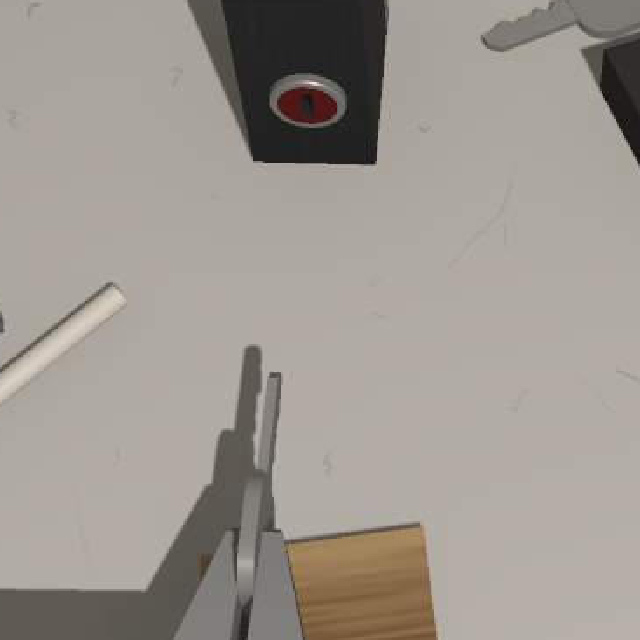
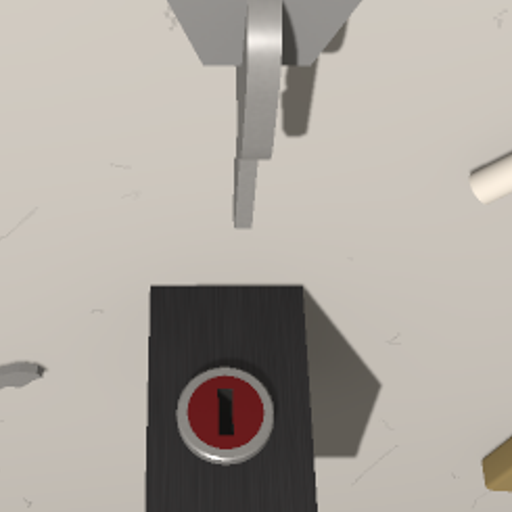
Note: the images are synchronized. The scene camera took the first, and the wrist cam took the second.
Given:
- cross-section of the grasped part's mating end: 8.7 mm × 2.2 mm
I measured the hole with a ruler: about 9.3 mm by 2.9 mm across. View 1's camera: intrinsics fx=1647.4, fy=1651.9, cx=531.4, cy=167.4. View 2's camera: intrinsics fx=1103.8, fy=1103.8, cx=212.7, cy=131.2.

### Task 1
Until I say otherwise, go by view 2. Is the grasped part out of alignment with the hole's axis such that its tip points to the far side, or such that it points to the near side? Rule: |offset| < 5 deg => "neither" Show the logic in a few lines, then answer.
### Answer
Tip at x=241, y=212
30 mm back along its center line: x=251, y=77
If it were straight, that would be at x=251, y=76
The difference has a component of 0.7 px to the near side
At about 6.83 px/mm, that's 0.7 / 6.83 = 0.1 mm
Its tail end leans asin(0.1 / 30) = 0° that way
Answer: neither
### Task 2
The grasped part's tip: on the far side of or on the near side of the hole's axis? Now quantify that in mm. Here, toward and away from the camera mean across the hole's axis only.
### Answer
0.0 mm
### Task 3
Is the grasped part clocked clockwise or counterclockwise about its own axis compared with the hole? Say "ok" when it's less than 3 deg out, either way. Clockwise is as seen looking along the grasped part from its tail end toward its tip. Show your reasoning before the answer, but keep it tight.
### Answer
Across its tip, its midline runs from x=233, y=212 to x=249, y=212
Matched to the hole, that would run from x=233, y=212 to x=249, y=212
So it's rolled about 0°
Answer: ok
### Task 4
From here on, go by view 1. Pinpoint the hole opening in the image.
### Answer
x=307, y=105
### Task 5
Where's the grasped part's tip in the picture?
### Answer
x=276, y=374
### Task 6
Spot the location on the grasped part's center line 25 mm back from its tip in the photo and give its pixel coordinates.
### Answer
x=263, y=481
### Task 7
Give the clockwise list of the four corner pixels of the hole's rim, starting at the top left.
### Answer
x=299, y=94, x=311, y=94, x=314, y=117, x=303, y=117
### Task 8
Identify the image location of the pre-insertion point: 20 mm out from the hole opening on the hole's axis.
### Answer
x=299, y=174
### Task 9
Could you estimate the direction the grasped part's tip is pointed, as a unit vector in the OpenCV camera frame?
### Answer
[0.01, -0.82, 0.57]
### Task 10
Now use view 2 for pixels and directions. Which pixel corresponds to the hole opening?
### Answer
x=225, y=411
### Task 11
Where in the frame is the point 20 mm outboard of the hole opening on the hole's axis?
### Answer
x=228, y=369
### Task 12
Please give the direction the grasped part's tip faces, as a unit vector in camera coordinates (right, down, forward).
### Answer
[-0.02, 0.58, 0.82]
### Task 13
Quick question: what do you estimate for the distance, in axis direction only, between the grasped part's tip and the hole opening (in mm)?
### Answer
73.0
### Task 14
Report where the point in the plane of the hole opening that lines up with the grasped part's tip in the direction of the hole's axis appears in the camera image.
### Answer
x=226, y=411
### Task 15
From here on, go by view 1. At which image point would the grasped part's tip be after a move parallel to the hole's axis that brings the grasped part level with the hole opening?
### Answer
x=306, y=105
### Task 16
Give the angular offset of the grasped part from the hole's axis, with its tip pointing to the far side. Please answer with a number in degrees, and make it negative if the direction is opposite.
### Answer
0
